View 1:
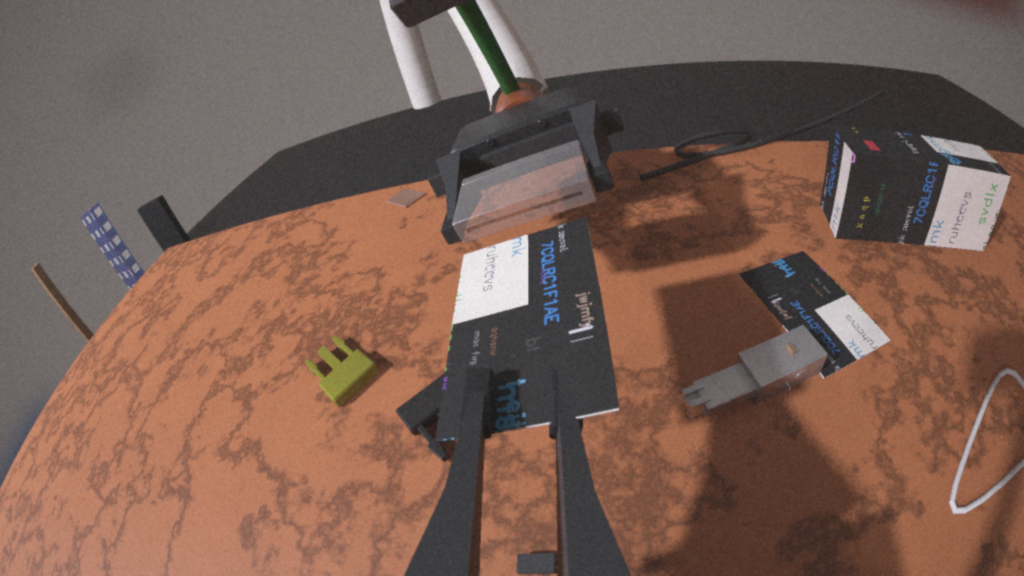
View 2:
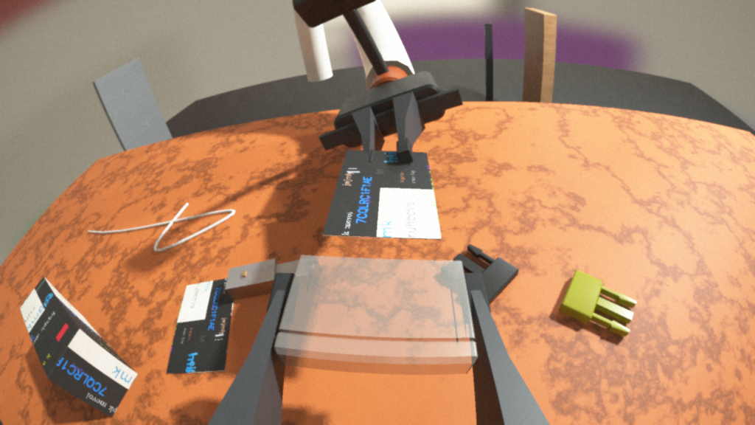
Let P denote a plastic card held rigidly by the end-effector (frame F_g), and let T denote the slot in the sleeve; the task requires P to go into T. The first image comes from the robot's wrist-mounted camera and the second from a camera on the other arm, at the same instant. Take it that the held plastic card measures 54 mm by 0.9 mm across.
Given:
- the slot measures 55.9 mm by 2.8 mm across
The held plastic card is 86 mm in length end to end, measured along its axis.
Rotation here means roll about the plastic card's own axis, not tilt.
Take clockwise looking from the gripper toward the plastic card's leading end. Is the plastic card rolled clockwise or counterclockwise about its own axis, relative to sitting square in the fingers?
counterclockwise
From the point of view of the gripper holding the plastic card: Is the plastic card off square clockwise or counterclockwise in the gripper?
counterclockwise
